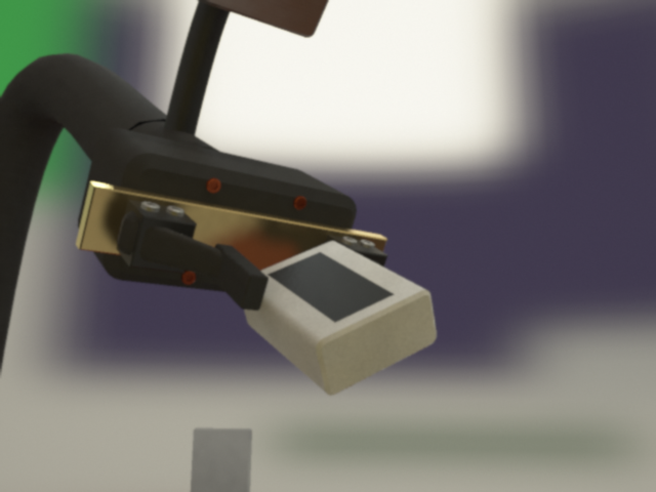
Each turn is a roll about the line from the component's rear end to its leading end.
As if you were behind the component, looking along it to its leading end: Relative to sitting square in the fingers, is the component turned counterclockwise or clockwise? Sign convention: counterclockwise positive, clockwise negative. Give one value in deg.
-30.0
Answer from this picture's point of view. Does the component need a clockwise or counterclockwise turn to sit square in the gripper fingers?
clockwise
